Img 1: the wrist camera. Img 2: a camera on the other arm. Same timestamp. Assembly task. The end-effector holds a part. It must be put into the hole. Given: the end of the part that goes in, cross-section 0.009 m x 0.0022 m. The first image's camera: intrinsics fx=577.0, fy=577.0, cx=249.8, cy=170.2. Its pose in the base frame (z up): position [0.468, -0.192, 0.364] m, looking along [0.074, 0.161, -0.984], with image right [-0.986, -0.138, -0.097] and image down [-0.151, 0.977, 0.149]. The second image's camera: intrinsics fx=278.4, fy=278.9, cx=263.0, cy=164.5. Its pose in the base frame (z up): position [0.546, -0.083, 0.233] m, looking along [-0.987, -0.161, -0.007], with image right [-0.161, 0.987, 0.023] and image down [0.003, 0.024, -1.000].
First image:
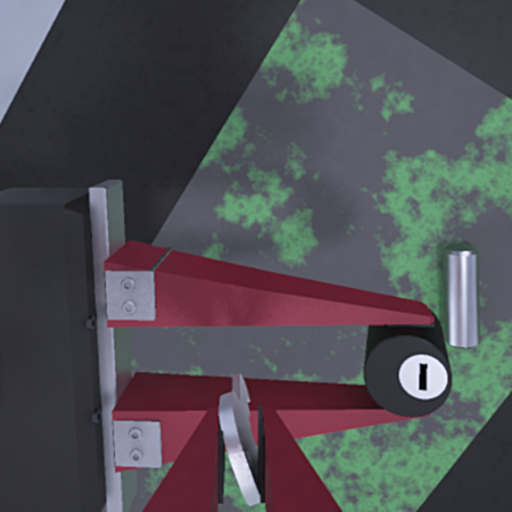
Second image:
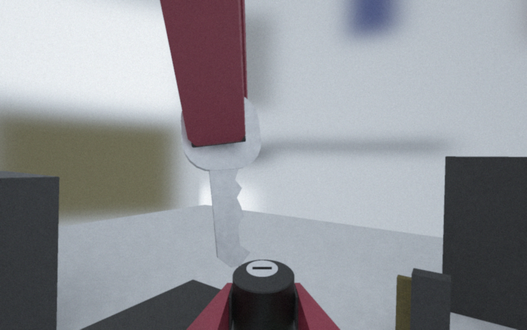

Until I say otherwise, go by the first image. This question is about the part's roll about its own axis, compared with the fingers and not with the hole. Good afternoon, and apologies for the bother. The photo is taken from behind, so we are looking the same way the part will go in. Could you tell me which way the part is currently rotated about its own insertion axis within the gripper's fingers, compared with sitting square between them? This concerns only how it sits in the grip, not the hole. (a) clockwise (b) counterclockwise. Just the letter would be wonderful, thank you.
b

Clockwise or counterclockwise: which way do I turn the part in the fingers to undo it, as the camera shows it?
clockwise

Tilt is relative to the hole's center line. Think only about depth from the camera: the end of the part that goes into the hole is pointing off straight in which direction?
Away from the camera

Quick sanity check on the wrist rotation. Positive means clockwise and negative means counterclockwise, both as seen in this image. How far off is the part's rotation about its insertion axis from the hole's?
-19°

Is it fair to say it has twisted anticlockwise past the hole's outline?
Yes

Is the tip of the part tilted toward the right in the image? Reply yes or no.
no

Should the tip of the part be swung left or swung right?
It should be swung right.
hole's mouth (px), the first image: (423, 376)
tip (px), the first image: (241, 384)
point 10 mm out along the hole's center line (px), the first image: (424, 392)
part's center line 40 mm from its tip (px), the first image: (242, 452)
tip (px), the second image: (234, 265)
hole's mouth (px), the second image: (262, 268)
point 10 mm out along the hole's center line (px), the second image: (262, 248)
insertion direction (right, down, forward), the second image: [0.00, 0.99, 0.15]
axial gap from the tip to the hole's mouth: 30.0 mm
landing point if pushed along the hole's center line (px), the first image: (263, 343)

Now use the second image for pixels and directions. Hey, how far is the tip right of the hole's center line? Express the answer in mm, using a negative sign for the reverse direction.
-9.4
